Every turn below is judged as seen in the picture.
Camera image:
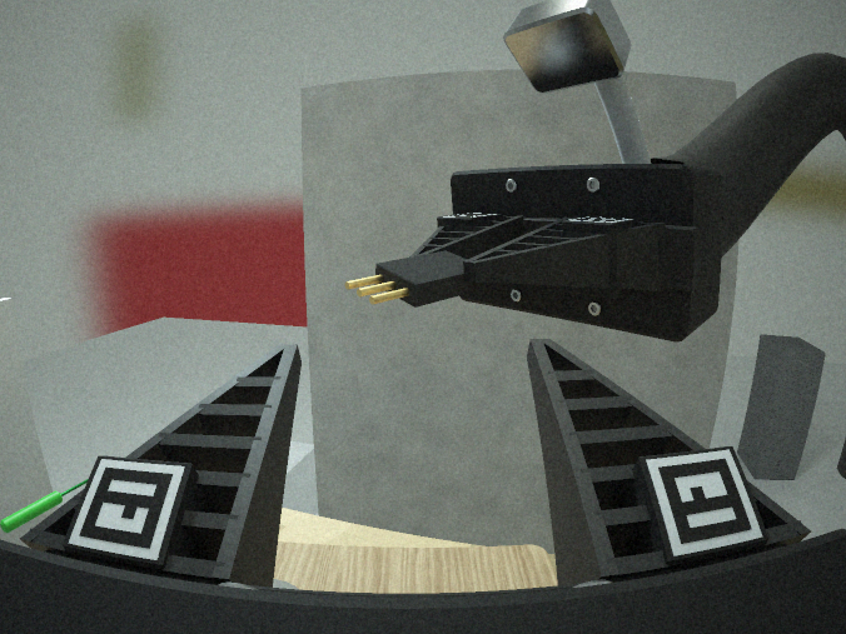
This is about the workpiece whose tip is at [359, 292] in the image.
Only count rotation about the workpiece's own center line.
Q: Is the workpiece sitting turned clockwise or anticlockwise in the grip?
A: clockwise
